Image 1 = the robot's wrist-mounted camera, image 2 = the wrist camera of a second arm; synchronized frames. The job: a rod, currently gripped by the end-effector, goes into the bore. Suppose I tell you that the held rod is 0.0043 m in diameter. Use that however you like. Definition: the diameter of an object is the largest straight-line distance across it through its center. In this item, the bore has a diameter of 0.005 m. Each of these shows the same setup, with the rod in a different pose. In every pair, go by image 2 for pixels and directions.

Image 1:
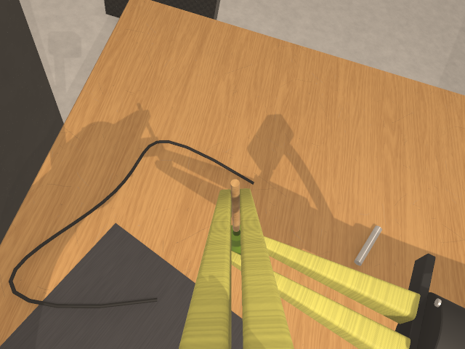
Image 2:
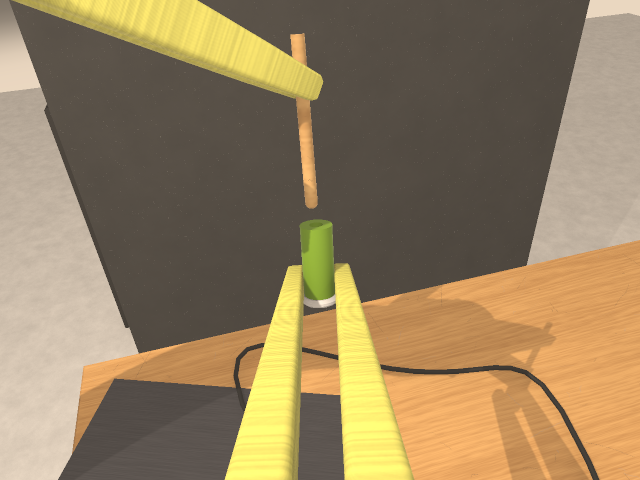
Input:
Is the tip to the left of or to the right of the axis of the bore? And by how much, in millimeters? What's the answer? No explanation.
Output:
Left, 1.1 mm

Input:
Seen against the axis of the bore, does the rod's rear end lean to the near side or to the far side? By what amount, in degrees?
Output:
Near side, 2.3°

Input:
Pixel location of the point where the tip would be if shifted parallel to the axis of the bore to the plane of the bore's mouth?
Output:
(312, 225)

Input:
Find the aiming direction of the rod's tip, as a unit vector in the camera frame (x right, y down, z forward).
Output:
[0.07, 0.92, 0.39]

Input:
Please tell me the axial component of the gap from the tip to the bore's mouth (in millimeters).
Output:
6.3 mm

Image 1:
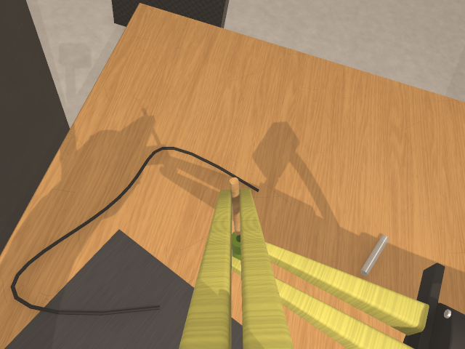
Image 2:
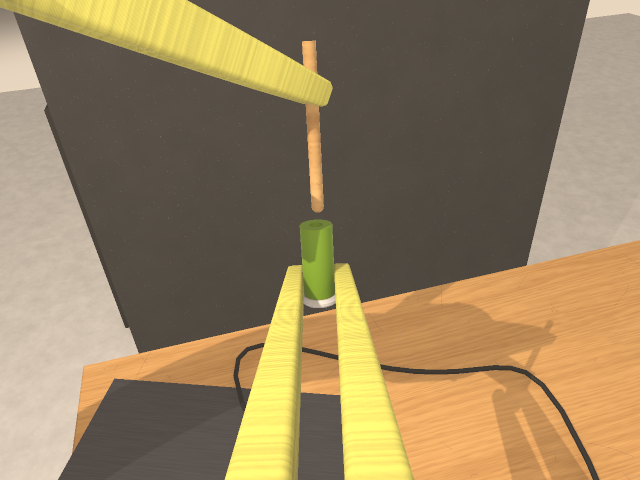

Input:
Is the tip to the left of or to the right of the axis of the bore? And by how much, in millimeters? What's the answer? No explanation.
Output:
Right, 0.9 mm

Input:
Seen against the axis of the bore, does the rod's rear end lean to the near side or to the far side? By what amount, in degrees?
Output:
0.0°

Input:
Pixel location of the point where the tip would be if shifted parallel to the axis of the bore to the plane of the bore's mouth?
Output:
(318, 223)

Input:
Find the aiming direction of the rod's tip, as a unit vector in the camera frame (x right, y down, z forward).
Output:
[0.05, 0.93, 0.35]

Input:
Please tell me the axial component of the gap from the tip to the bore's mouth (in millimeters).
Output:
4.1 mm

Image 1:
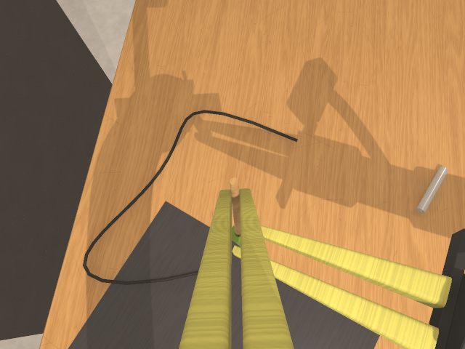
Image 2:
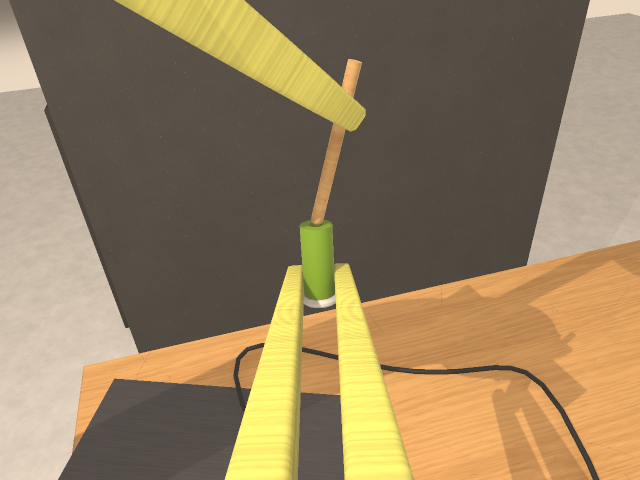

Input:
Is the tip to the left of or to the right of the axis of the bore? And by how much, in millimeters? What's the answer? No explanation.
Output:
Right, 0.1 mm

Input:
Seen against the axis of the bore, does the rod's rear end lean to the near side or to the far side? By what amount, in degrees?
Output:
Near side, 8.8°

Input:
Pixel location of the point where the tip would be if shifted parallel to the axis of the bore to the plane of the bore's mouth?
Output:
(316, 224)

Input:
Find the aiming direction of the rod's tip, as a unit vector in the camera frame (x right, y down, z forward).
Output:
[-0.21, 0.85, 0.47]

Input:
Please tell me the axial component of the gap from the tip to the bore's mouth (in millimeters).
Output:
0.3 mm

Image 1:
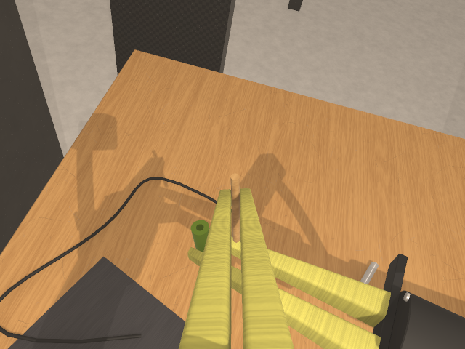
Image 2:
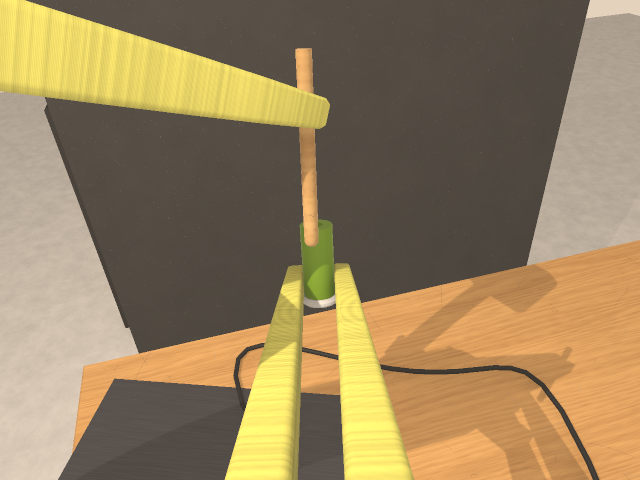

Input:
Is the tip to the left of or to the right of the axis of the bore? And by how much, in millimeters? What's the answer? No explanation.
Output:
Left, 1.7 mm

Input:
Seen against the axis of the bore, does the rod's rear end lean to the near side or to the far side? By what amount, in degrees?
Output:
Near side, 2.8°

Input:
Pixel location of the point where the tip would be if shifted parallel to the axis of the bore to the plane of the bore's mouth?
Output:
(312, 252)

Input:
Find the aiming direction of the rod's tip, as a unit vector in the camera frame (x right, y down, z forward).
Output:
[0.03, 0.92, 0.40]

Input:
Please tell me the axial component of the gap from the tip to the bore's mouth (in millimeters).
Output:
2.1 mm
